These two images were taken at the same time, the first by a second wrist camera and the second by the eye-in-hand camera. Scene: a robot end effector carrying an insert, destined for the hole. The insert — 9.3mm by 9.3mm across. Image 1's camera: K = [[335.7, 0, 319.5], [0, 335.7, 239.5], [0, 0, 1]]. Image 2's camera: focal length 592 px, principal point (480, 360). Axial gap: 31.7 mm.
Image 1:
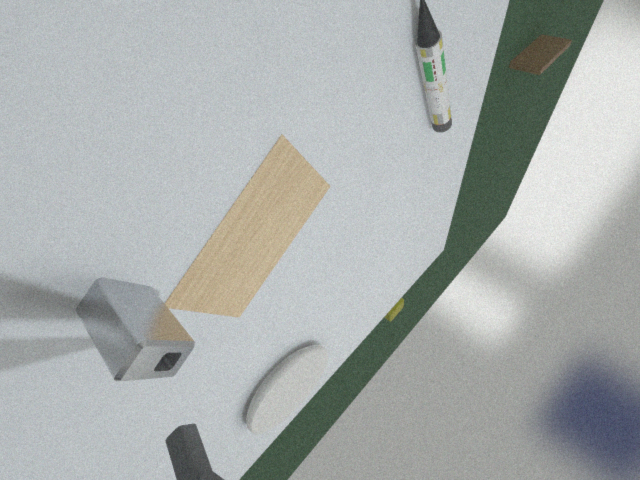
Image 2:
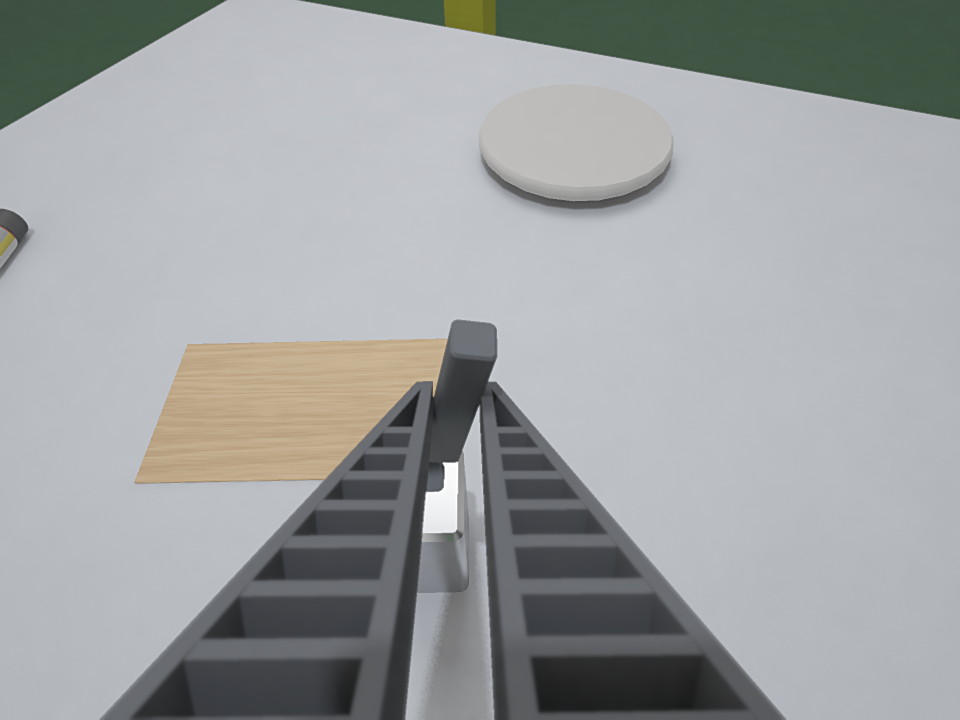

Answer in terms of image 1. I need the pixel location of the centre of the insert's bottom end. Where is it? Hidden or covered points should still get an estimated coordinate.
(180, 431)
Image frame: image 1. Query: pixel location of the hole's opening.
(168, 361)
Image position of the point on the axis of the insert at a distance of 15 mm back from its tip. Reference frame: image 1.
(193, 469)
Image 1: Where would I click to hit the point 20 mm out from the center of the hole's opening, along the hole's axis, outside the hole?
(190, 393)
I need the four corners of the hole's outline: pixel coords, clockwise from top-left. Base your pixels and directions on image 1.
(165, 352), (183, 352), (171, 370), (151, 371)
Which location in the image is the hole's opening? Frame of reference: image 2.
(427, 476)
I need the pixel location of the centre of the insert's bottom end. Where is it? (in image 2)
(441, 447)
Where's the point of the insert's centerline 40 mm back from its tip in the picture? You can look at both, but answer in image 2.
(466, 365)
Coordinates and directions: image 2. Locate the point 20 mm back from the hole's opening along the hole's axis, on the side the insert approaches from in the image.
(421, 444)
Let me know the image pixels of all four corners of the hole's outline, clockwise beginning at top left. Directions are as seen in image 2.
(411, 462), (445, 461), (444, 492), (410, 492)
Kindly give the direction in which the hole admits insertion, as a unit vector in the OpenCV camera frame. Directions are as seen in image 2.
[0.02, 0.62, 0.78]
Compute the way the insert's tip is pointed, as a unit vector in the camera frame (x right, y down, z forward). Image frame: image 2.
[-0.18, 0.55, 0.82]
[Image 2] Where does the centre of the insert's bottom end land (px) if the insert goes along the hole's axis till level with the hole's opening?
(448, 500)
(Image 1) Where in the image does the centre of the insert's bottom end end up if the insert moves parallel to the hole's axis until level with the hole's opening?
(144, 374)
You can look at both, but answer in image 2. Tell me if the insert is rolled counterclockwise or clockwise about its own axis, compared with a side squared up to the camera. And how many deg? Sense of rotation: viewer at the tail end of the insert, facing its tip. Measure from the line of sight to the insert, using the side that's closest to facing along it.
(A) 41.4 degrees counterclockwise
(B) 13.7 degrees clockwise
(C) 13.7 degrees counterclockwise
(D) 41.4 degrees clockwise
C
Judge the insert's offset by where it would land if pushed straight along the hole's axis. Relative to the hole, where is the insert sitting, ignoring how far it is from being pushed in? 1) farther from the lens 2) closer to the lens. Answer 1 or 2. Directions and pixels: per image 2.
2
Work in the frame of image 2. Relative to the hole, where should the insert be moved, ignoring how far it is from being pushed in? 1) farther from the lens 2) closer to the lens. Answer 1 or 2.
1
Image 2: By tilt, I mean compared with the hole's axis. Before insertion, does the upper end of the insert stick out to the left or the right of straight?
right
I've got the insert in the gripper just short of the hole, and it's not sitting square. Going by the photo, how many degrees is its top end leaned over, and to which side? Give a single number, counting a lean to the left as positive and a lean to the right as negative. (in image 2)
-10.5°
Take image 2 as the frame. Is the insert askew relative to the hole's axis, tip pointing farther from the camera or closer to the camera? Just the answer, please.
Farther
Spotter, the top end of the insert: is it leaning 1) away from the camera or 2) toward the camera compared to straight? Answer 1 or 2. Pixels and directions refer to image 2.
2
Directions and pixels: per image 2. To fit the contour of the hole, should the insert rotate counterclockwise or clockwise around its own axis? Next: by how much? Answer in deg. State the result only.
Counterclockwise, 0.2 degrees
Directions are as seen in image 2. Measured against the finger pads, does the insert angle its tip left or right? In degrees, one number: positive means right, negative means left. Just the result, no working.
-9.0
